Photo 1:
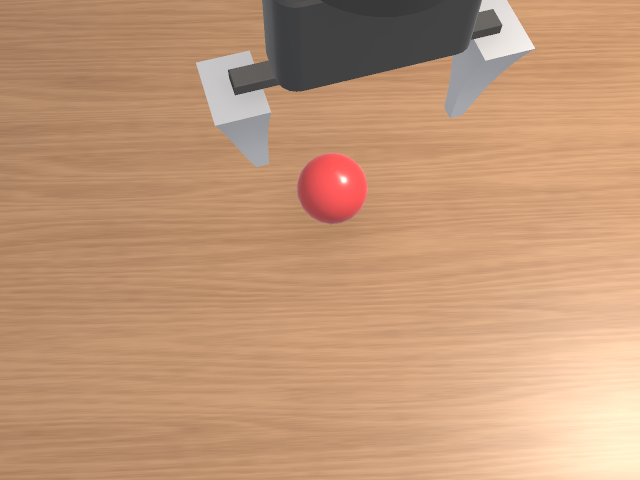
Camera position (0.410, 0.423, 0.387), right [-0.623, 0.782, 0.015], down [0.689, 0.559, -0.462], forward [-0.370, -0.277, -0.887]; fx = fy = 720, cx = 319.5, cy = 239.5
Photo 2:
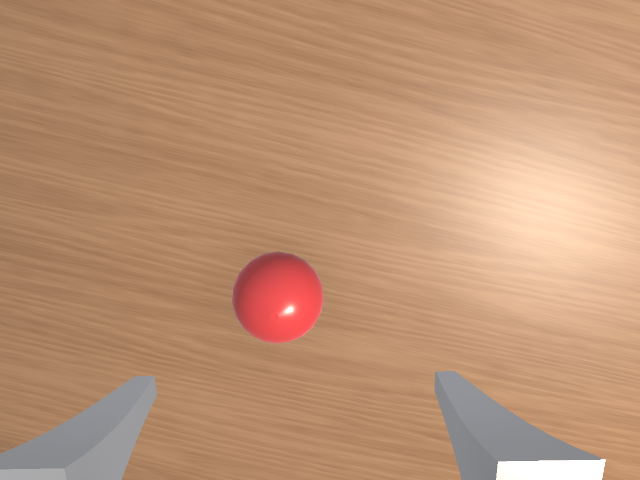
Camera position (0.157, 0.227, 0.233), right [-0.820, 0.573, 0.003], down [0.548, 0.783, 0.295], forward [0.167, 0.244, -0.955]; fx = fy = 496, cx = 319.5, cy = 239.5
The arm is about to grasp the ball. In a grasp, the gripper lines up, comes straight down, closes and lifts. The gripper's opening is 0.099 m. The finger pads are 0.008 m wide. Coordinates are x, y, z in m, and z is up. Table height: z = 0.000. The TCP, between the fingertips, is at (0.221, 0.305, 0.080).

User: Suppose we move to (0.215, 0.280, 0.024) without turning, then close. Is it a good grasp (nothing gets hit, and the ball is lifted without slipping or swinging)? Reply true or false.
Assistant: false

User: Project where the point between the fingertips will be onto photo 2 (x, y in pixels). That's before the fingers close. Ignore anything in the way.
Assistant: (279, 264)

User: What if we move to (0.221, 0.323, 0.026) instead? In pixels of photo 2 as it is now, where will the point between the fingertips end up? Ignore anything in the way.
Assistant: (322, 344)

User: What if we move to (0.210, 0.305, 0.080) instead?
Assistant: (321, 366)

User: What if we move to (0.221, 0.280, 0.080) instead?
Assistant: (251, 329)

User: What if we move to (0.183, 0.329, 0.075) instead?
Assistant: (419, 369)

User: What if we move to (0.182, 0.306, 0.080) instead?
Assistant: (390, 328)

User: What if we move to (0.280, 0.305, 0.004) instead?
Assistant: (210, 355)

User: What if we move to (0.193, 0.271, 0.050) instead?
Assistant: (306, 239)

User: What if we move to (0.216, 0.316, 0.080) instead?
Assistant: (324, 396)
